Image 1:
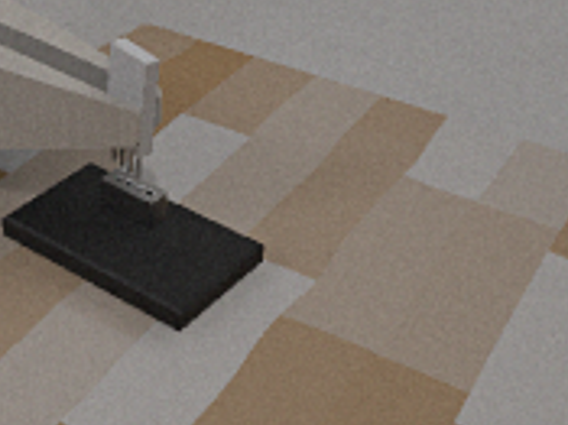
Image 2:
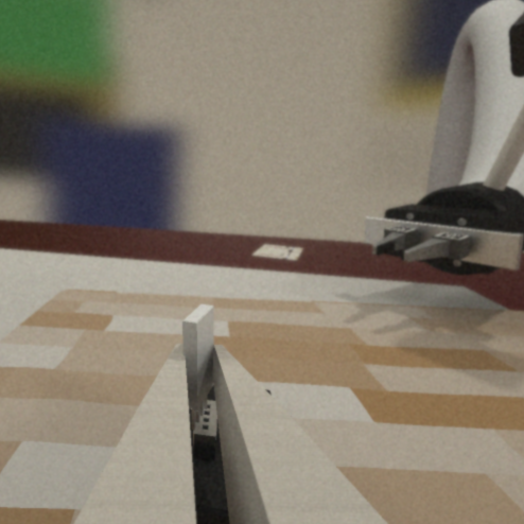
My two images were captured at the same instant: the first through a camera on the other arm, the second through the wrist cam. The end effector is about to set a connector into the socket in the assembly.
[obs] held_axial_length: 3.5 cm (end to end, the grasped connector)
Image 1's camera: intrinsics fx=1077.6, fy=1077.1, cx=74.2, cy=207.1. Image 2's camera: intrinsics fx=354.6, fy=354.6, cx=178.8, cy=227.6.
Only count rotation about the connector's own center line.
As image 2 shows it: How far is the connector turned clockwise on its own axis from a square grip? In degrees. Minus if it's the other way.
25
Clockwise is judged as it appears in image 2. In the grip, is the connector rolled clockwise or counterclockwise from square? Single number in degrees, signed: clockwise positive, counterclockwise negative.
25
